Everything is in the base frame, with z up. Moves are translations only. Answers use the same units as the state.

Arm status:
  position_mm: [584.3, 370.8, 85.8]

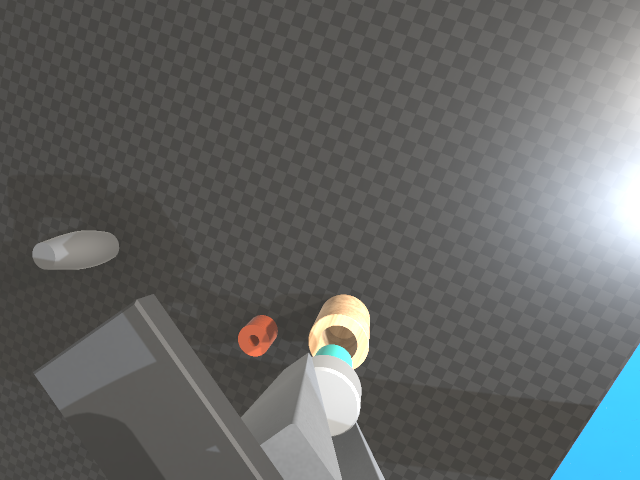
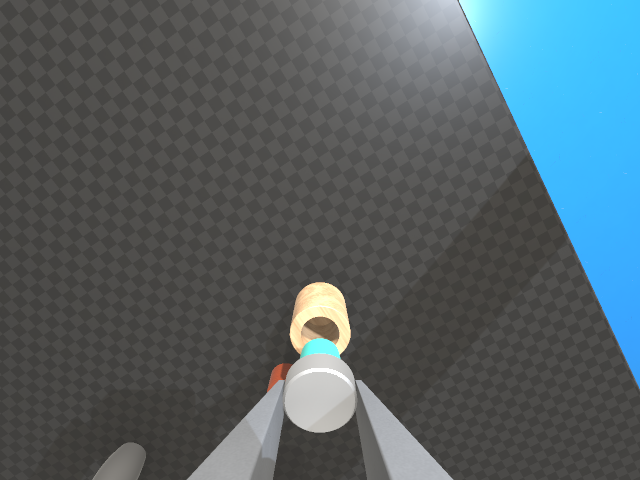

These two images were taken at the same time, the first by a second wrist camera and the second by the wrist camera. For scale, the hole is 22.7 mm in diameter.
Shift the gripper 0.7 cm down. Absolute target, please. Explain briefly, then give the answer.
Now at [584.3, 370.8, 85.8]
Move by [0.0, 0.0, -7.0]
x: 584.3 + 0.0 = 584.3
y: 370.8 + 0.0 = 370.8
z: 85.8 - 7.0 = 78.8
Answer: [584.3, 370.8, 78.8]

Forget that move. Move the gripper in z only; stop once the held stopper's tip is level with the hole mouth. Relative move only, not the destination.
[0.0, 0.0, -22.1]
